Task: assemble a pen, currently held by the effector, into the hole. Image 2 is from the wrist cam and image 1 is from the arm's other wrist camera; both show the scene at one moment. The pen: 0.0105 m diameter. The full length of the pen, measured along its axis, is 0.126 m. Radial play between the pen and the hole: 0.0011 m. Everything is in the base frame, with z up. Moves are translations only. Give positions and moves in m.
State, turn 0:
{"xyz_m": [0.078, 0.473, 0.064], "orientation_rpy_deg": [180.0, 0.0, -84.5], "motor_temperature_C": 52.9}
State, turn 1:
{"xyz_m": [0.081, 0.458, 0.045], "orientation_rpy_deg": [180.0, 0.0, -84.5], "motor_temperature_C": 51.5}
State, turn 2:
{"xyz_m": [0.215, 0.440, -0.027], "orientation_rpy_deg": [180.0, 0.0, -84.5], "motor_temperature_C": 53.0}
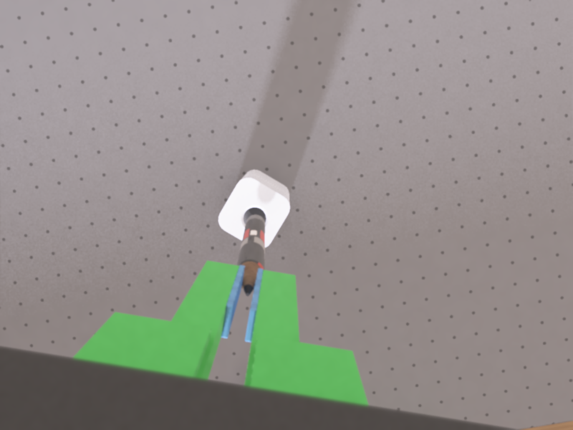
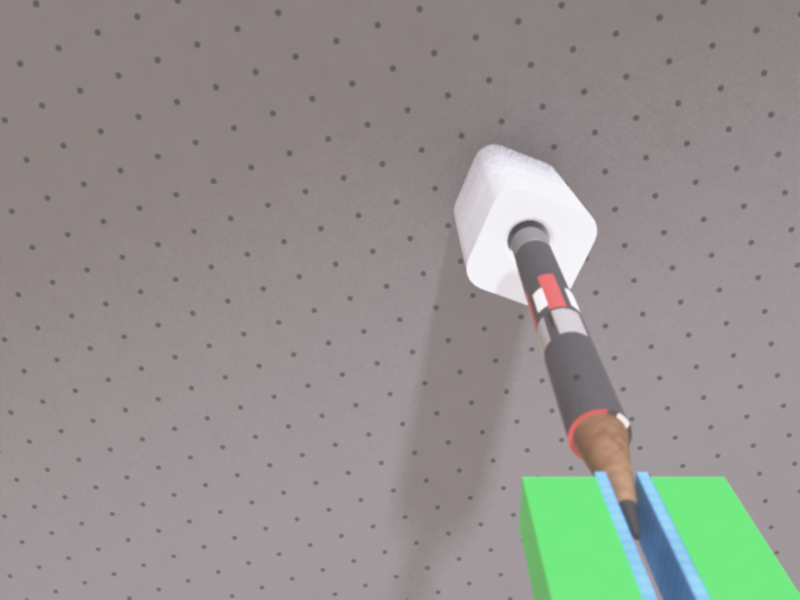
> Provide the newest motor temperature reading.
53.0 C
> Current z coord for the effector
-0.027 m
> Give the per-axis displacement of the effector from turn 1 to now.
[0.134, -0.018, -0.072]
